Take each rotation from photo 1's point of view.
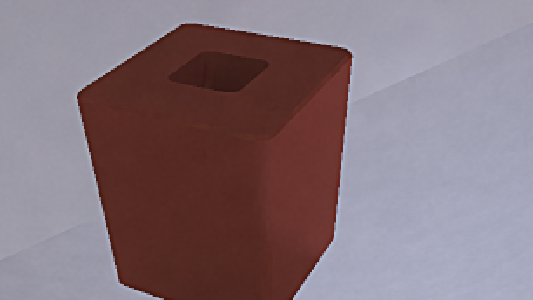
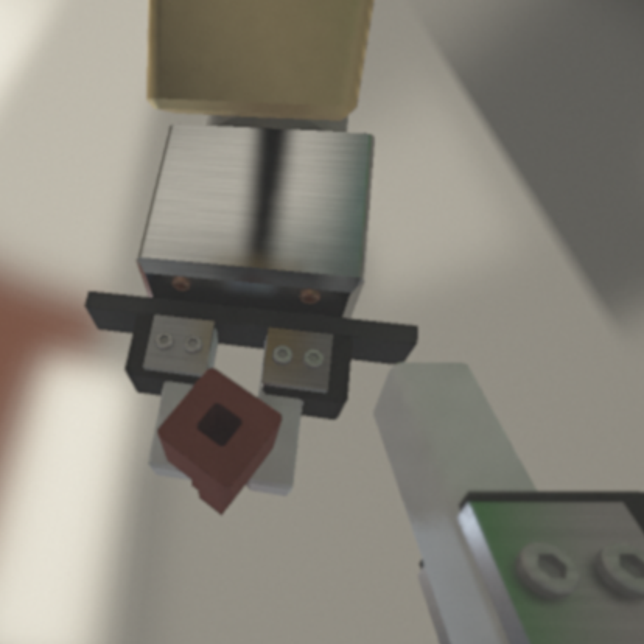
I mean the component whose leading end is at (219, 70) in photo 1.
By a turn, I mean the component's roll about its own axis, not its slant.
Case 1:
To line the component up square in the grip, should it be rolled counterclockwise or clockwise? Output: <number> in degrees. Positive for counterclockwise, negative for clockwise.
28
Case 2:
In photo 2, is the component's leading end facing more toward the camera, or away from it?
Toward
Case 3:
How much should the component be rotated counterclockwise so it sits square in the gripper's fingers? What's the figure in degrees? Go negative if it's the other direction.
28
